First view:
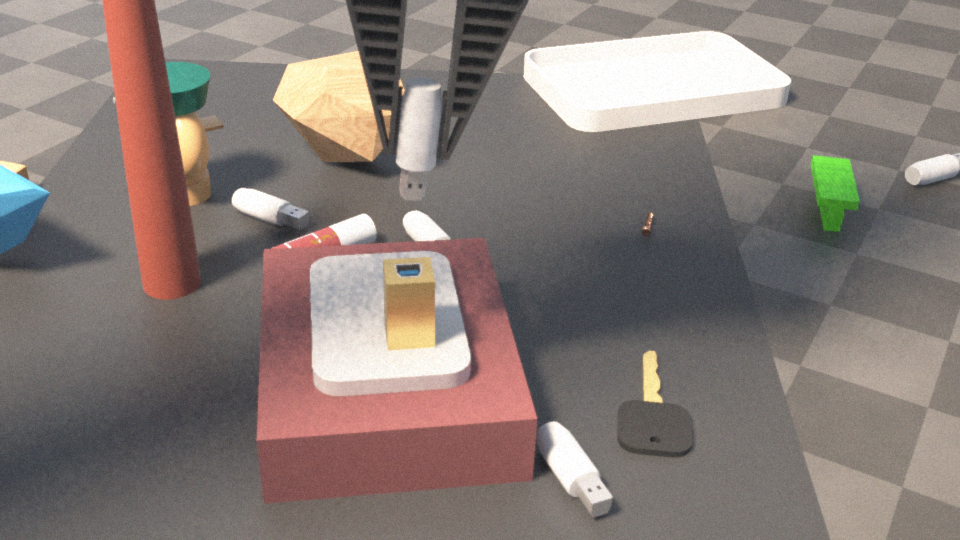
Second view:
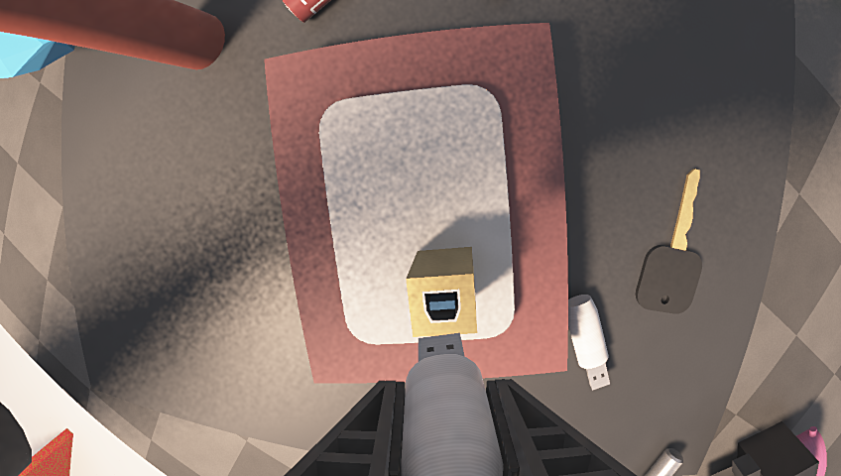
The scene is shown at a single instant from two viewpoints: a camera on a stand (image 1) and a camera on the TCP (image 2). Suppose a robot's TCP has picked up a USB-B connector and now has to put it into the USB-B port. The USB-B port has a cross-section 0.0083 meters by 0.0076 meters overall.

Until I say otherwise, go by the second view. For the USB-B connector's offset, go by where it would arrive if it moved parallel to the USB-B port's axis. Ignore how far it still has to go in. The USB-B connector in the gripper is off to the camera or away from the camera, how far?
To the camera, 2.0 mm.
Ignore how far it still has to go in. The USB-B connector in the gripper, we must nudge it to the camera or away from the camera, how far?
Away from the camera, 2.0 mm.
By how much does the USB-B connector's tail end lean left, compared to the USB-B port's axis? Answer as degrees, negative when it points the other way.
-6
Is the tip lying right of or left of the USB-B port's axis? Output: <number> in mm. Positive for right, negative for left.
1.1
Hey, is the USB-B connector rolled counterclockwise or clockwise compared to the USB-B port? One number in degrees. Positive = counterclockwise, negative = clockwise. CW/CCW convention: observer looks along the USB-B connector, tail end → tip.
2
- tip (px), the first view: [412, 195]
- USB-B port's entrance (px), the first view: [408, 270]
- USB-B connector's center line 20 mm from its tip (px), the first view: [417, 142]
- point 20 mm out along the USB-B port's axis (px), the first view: [408, 221]
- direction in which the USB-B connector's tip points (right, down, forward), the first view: [-0.13, 0.83, 0.54]
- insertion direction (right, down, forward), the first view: [-0.03, 0.84, 0.55]
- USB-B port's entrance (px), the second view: [442, 306]
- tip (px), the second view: [441, 351]
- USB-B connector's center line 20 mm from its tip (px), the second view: [446, 410]
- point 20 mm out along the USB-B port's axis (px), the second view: [437, 340]
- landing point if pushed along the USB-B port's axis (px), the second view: [447, 299]
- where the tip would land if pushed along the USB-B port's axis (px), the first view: [412, 267]
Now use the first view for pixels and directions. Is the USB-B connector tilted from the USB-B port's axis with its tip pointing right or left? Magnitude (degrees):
6° left
